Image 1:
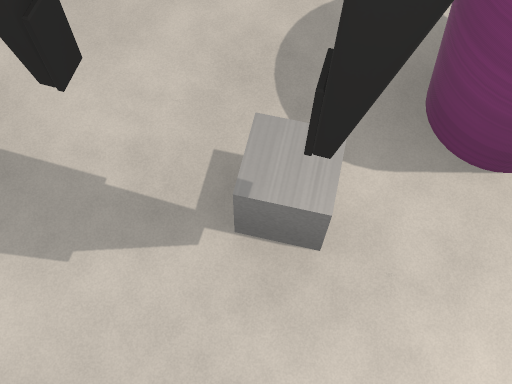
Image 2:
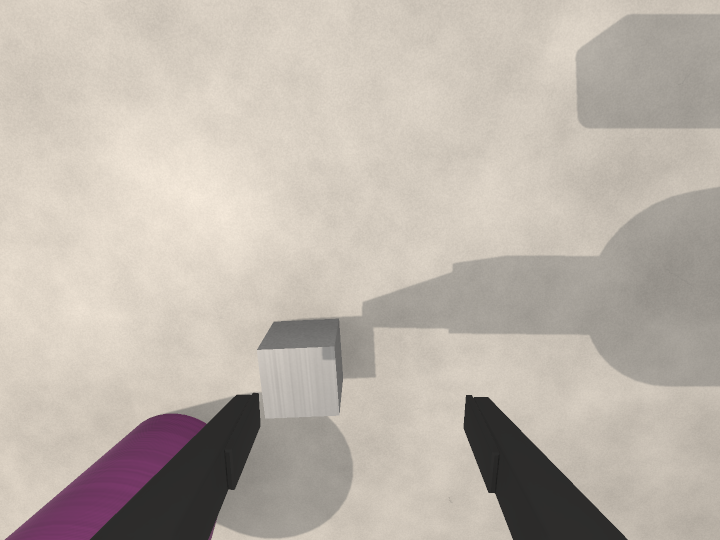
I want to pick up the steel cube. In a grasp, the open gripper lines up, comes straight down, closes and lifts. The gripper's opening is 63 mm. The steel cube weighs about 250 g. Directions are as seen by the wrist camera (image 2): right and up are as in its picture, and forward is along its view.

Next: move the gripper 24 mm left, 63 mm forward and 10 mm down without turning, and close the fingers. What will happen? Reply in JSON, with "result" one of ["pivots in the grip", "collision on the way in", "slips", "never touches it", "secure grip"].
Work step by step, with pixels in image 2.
Open fingertips: [241, 382] and [376, 383]
Their height above the table: 14 mm
Way in: clear.
The fingers overlap it by 18 mm from their tips.
Width at the pads: 31 mm
Once gripped, the pads press on it head-on.
Weight: about 250 g
Center of mass: [304, 365], 12 mm horizontally from the middle of where it's gripped
The pads can hold that.
Answer: {"result": "secure grip"}

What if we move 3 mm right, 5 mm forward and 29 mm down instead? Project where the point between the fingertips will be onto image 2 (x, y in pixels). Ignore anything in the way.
[370, 496]

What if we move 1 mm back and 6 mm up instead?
[361, 392]
